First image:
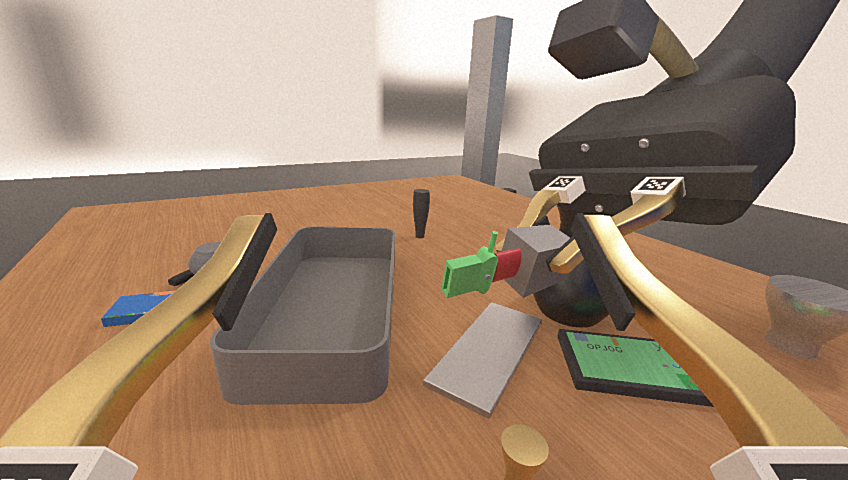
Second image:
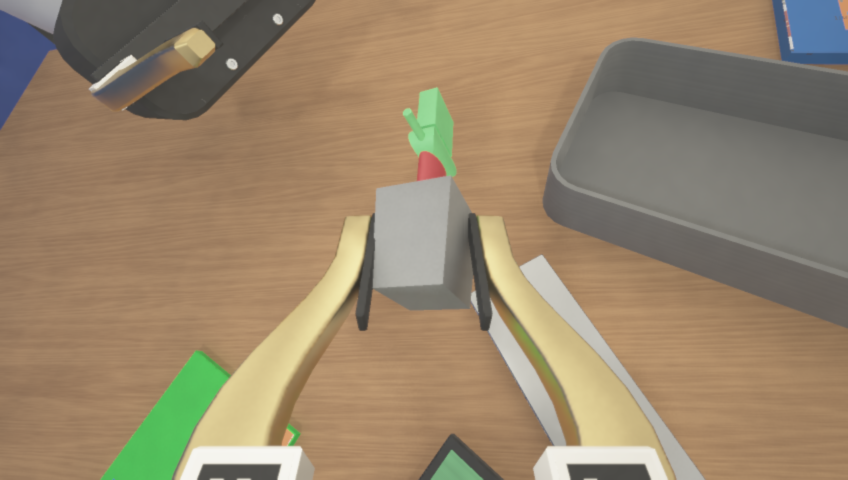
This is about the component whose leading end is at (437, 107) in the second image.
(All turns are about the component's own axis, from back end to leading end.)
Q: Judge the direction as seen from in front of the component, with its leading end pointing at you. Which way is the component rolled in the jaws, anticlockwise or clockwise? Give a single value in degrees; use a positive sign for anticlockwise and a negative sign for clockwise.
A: -22
